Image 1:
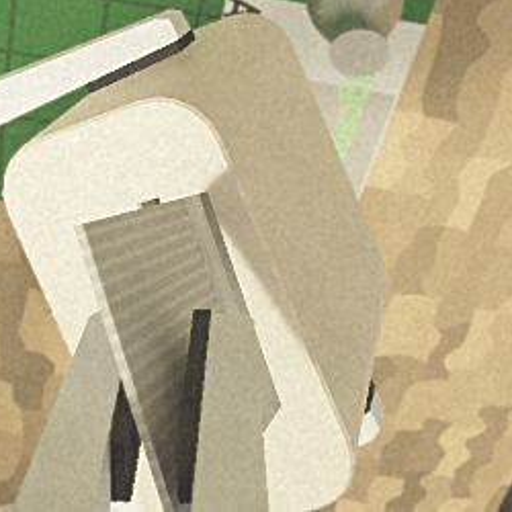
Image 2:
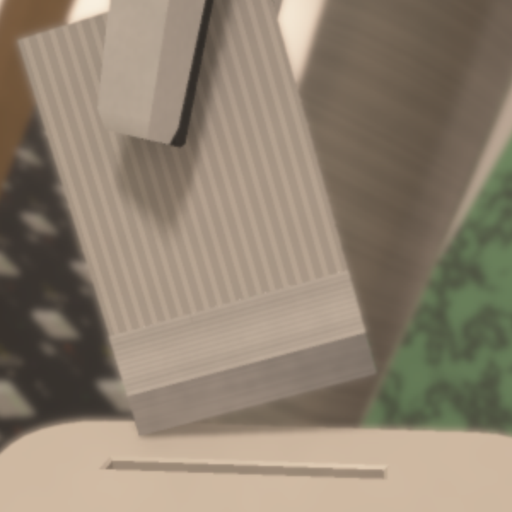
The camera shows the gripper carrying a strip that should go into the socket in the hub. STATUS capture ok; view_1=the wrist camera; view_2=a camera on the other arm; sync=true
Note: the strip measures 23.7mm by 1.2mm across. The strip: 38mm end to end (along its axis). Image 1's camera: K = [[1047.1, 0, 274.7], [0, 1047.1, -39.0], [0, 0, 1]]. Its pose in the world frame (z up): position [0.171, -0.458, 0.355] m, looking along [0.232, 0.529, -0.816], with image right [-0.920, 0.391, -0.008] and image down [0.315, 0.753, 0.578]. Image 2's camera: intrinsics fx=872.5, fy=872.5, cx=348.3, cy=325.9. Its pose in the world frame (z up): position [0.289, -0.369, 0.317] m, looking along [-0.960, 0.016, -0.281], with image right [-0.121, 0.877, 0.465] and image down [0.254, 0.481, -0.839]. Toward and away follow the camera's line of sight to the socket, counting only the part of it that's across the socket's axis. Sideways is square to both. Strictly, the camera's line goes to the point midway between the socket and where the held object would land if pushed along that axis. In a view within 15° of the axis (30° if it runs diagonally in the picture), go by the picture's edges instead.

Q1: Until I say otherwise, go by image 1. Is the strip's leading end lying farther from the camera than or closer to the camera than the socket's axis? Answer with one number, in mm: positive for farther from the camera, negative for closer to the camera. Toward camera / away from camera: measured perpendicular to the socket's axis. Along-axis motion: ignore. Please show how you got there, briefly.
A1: Image 1: tip at [238, 298], socket at [192, 300]
Image 2: tip at [257, 404], socket at [244, 467]
Let g be the gap along the axis, d the offset away from image 1's camera, and s the offset to the right in image 1
s ≈ 4.4 mm
In image 1 it looks -2.7 mm out along the axis: 0.52 g + 0.86 d - 0.03 s = -2.7
In image 2 it looks 5.9 mm out along the axis: 0.91 g - 0.35 d + 0.2 s = 5.9
Solving: g = 3.5 mm, d = -5.1 mm
Answer: -5.1
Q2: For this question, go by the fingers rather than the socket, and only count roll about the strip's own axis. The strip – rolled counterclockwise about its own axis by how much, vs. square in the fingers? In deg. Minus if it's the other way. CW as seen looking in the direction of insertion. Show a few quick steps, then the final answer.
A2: Across its tip, its midline runs from [202, 193] to [276, 407]
Square in the fingers, that would run from [242, 186] to [234, 413]
So it's rolled about 22° counterclockwise
Answer: 22
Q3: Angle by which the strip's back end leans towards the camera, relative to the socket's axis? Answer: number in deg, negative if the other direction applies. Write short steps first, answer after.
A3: Tip at [238, 298]
30 mm back along its center line: [160, 357]
If it were straight, that would be at [155, 473]
The difference has a component of 91.2 px closer to the camera
At about 10.84 px/mm, that's 91.2 / 10.84 = 8.4 mm
Its back end leans asin(8.4 / 30) = 16° that way, so its tip points farther from the camera
Answer: 16
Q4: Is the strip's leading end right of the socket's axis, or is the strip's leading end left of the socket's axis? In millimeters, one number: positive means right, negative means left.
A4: 4.4
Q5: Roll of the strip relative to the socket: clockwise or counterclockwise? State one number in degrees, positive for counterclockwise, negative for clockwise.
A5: 1
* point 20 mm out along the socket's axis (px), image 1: [135, 400]
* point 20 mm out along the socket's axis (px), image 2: [238, 244]
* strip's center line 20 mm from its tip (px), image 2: [196, 199]
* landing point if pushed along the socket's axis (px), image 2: [257, 438]
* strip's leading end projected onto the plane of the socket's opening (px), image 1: [245, 283]
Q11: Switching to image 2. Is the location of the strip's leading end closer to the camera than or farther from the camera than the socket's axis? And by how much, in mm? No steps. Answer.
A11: farther, 6.6 mm
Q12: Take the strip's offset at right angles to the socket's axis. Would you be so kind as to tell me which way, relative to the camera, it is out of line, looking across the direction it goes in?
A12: Away from the camera
